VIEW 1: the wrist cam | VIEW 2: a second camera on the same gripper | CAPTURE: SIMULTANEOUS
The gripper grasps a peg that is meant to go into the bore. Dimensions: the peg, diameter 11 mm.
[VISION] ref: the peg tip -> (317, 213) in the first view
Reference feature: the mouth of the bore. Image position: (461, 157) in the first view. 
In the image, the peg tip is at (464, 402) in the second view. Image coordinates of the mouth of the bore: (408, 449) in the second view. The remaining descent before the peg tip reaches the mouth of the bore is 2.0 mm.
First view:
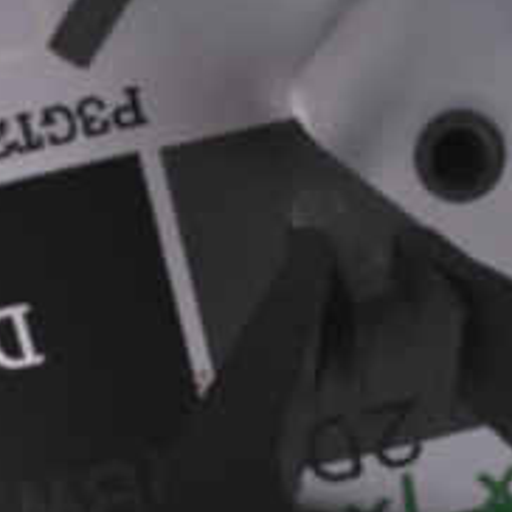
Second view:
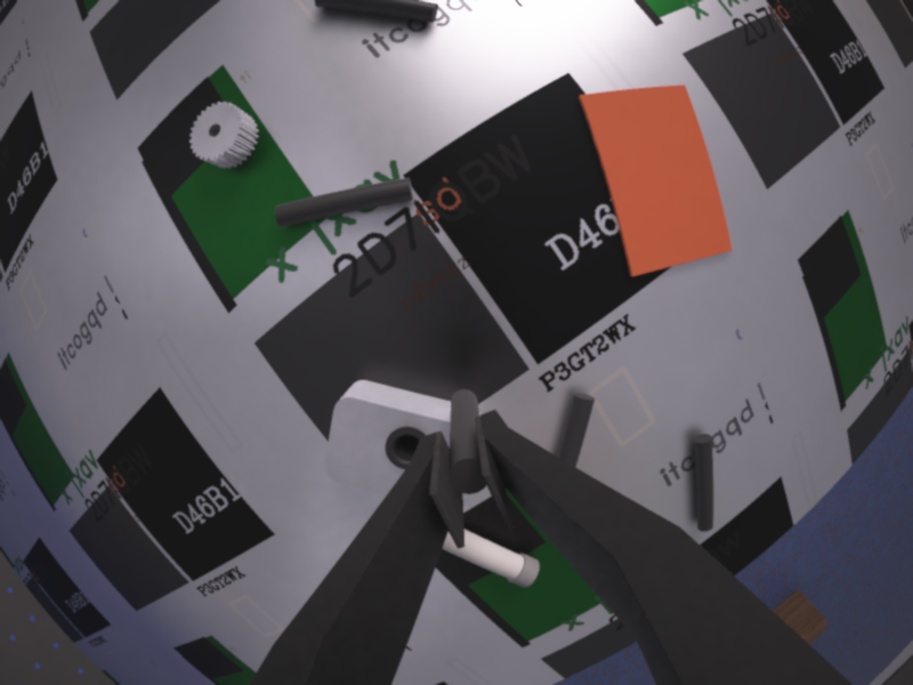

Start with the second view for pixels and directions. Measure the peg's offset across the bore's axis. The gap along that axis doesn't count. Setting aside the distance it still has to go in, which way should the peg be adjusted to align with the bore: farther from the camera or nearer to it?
Farther
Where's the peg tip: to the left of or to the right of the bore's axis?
right
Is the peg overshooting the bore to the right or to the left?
right
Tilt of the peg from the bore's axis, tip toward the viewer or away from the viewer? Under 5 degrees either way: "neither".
neither
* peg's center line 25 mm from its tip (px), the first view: (337, 248)
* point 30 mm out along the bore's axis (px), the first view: (506, 191)
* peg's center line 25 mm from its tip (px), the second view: (465, 423)
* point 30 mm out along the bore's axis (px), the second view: (399, 482)
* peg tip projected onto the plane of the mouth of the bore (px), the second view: (463, 400)
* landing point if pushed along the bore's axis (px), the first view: (315, 210)
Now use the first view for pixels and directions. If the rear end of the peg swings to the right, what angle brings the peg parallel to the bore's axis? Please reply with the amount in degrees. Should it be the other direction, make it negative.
0.0
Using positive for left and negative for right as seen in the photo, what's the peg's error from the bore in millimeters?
+31.0 mm
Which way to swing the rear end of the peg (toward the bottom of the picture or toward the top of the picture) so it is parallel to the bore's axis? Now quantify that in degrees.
0.0 degrees
